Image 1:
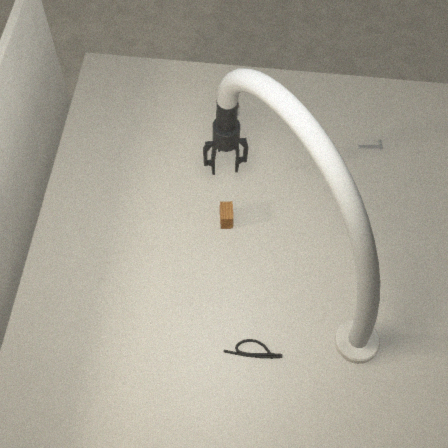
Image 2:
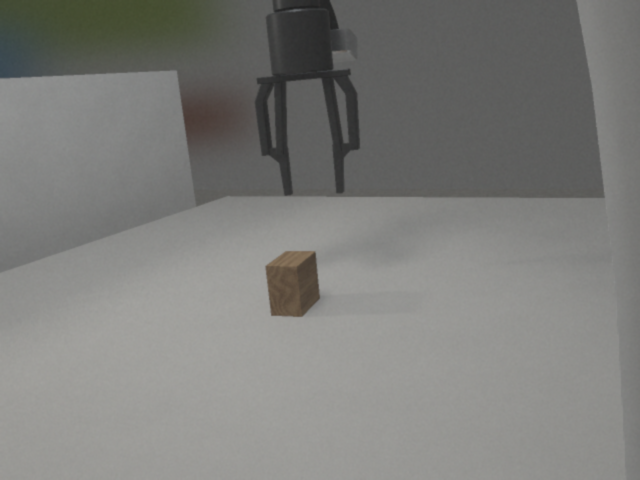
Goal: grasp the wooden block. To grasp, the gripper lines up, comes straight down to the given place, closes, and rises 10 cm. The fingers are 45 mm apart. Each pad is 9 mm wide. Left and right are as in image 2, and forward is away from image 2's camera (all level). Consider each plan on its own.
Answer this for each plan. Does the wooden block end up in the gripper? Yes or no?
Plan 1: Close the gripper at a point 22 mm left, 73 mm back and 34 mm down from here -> No
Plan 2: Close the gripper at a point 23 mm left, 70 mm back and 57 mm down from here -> Yes
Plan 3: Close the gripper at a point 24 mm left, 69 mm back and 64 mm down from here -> Yes
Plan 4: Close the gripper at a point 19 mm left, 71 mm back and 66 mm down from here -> Yes
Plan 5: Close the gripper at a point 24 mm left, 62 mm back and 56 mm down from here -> Yes
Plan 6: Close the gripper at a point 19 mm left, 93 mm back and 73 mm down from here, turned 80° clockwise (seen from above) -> No
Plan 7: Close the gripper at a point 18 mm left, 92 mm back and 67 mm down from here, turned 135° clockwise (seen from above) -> No
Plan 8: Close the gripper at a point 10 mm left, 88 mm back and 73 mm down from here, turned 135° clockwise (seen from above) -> No
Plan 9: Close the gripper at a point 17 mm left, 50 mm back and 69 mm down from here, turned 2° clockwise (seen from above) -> Yes
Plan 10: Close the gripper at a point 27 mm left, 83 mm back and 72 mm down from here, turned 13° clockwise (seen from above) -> Yes
